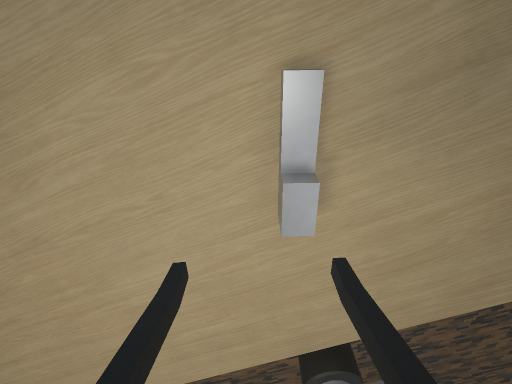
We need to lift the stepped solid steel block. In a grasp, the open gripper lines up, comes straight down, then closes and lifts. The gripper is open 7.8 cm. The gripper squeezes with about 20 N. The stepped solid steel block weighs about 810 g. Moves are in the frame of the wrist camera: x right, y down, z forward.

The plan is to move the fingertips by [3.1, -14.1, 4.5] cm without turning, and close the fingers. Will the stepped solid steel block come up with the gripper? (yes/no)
no

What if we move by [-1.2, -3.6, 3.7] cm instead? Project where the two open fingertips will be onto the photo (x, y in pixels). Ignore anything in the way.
[183, 200] and [298, 197]

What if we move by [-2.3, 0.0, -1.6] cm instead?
[131, 279] and [294, 275]

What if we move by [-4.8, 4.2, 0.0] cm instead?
[98, 347] and [242, 343]

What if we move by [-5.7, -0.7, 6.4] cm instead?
[136, 236] and [235, 234]

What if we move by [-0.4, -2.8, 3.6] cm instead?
[195, 213] and [310, 209]

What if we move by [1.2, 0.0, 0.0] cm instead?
[209, 269] and [353, 265]

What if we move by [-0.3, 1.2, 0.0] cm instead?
[182, 291] and [326, 287]

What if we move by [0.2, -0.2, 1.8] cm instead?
[197, 258] and [326, 254]
